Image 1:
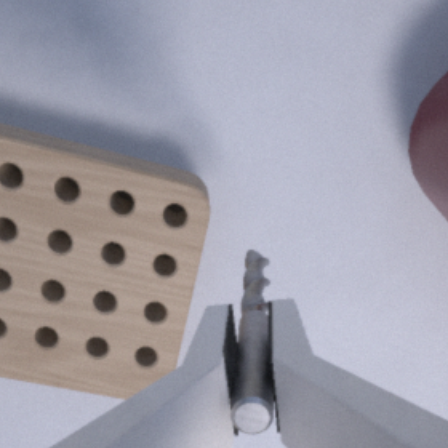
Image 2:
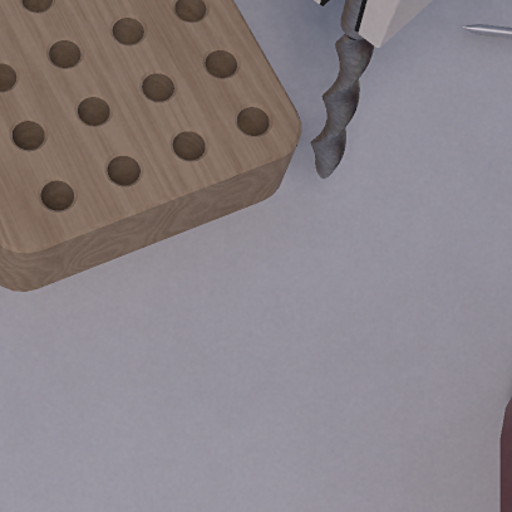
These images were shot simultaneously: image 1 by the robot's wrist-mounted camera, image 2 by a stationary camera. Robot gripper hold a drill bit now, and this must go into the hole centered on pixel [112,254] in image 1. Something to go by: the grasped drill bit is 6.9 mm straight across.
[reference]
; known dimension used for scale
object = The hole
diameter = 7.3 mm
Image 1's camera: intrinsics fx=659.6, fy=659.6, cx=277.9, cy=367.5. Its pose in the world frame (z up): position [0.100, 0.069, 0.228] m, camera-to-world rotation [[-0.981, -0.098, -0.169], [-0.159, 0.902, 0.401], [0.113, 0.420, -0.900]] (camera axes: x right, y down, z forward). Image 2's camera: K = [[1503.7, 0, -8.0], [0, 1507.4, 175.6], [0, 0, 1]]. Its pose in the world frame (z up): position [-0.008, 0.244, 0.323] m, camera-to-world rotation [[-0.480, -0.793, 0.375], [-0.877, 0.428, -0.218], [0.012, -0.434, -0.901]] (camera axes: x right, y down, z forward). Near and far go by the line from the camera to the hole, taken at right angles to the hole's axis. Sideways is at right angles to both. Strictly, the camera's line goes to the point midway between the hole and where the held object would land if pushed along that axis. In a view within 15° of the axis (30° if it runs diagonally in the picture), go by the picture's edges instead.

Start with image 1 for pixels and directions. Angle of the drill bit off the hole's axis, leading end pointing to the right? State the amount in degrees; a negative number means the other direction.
5.4
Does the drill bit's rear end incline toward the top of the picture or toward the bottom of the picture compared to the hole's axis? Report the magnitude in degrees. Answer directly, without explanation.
down, 0.8 degrees
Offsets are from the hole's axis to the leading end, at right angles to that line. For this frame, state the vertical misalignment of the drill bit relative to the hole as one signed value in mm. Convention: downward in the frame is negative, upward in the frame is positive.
+4 mm
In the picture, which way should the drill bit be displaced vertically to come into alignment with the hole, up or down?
Down
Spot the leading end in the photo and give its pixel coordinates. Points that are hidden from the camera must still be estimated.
[257, 258]
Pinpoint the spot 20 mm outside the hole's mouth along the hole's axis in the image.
[104, 272]
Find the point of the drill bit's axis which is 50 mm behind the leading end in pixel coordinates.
[255, 325]
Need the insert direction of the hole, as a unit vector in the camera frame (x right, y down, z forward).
[-0.11, -0.42, 0.90]
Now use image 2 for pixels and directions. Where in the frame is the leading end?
[322, 164]
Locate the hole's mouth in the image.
[158, 85]
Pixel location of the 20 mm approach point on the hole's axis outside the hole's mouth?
[168, 40]
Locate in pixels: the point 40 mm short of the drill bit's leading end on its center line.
[352, 54]
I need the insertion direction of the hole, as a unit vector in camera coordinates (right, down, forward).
[-0.01, 0.43, 0.90]
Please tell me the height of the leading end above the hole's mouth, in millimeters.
24 mm
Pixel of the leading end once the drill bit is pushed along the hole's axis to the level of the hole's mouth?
[299, 212]
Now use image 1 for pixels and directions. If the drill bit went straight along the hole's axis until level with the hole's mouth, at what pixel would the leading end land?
[251, 237]
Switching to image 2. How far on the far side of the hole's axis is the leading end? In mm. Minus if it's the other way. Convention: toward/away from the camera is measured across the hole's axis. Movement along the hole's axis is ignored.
-19
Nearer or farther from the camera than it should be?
nearer
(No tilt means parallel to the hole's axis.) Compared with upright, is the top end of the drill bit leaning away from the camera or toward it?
away
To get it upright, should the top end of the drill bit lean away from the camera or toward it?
toward
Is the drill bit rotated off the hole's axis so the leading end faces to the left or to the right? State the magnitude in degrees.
right, 5.0 degrees
